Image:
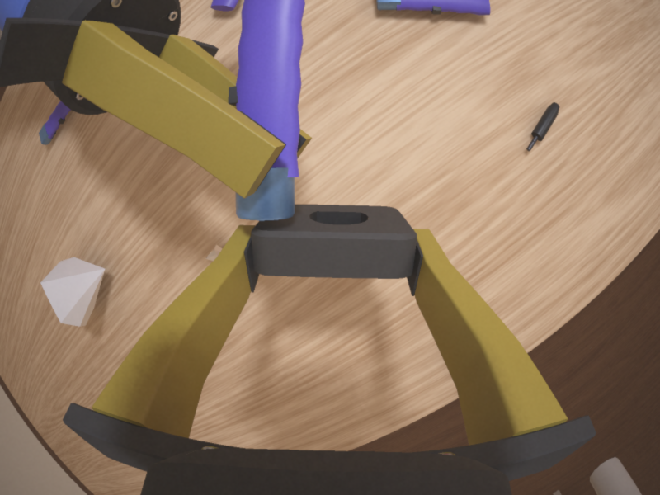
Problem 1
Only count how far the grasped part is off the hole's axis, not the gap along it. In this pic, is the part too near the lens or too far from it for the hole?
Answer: Too near
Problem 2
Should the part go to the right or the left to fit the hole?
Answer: It should go to the right.
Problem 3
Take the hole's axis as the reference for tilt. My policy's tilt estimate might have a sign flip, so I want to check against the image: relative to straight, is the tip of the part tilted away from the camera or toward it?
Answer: The tip is tilted toward the camera.
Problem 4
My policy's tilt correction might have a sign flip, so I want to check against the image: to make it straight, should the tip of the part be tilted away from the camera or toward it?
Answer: The tip should be tilted away from the camera.
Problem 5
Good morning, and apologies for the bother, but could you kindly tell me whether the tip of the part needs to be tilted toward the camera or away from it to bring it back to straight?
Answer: Away
